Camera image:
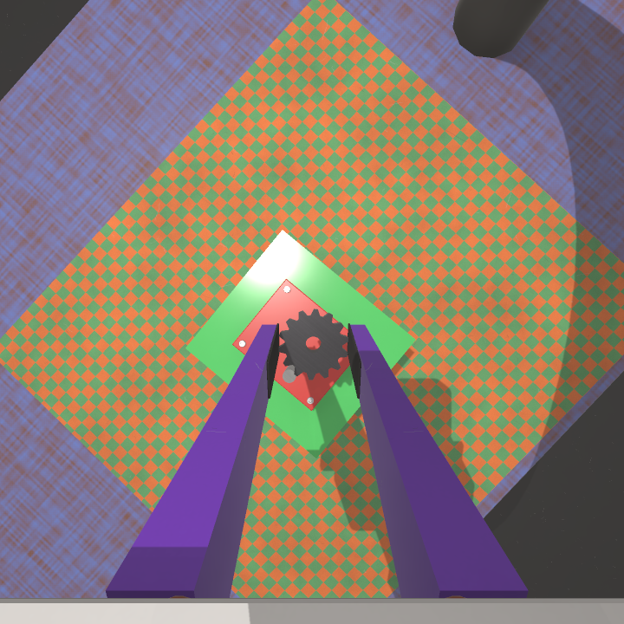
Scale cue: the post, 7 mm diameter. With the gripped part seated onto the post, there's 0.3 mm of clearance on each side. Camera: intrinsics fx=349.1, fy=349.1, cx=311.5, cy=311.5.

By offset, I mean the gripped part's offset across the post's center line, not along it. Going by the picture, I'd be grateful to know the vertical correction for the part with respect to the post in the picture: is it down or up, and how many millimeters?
Down, 18.3 mm

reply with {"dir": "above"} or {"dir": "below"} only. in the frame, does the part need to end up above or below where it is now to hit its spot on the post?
{"dir": "below"}

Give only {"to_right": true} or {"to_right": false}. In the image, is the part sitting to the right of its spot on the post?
{"to_right": true}

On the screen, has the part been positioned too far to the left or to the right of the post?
It has been positioned too far to the right.

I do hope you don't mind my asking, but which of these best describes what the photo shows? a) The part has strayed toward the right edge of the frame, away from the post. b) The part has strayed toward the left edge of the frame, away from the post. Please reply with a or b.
a
